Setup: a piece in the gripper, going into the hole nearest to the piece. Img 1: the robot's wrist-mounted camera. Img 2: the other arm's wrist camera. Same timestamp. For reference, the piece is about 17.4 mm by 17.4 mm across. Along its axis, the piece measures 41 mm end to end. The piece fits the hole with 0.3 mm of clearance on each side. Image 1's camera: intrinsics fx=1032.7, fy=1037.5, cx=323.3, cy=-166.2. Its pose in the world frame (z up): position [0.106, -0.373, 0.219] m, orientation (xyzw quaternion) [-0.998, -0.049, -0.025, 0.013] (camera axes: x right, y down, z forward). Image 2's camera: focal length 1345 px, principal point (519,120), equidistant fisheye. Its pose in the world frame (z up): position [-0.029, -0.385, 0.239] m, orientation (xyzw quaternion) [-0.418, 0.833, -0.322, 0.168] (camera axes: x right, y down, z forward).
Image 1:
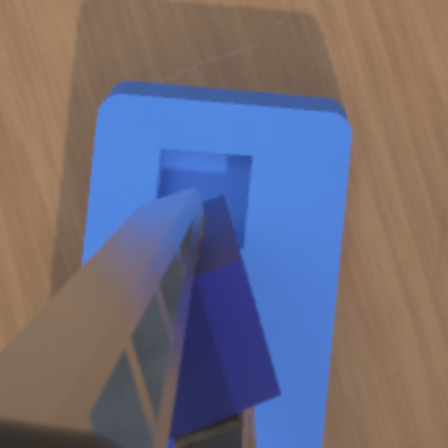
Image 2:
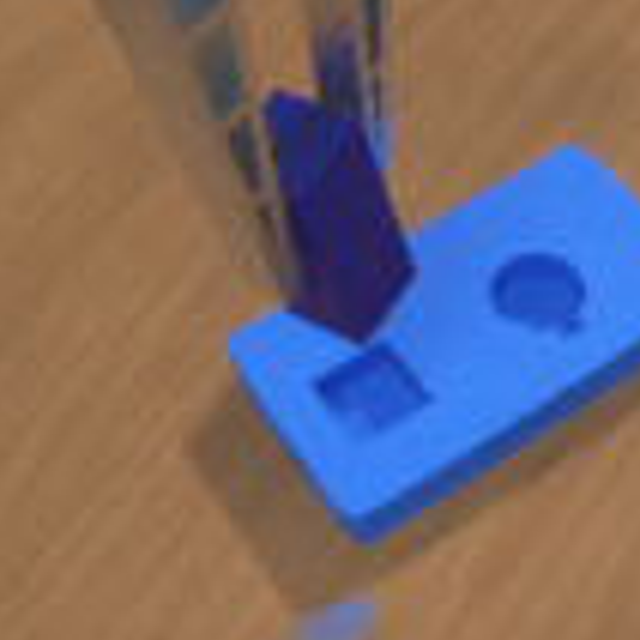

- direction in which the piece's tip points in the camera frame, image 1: [-0.15, 0.13, 0.98]
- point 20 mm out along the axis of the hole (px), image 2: (360,335)
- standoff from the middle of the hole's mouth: 33.4 mm
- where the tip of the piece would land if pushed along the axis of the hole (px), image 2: (370,391)
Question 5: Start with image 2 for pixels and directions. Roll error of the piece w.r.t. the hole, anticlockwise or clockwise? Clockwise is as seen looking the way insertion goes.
anticlockwise
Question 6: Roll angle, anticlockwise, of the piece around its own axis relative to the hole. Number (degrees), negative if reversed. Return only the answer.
22.6
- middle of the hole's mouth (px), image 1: (201,198)
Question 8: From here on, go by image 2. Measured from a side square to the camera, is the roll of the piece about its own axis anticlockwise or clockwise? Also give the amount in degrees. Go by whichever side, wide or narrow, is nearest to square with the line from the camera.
anticlockwise, 35.2 degrees
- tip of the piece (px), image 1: (188,264)
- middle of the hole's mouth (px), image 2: (371,391)
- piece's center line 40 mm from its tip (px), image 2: (286,145)
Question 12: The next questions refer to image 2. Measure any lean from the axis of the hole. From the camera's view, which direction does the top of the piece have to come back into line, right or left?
Right
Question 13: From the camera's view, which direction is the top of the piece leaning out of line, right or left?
Left
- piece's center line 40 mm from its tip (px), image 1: (195,350)
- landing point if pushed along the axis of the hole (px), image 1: (202,198)
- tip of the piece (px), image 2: (351,293)
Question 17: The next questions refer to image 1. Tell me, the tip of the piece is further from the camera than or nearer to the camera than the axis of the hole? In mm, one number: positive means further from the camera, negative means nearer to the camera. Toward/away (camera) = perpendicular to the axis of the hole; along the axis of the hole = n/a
-0.1
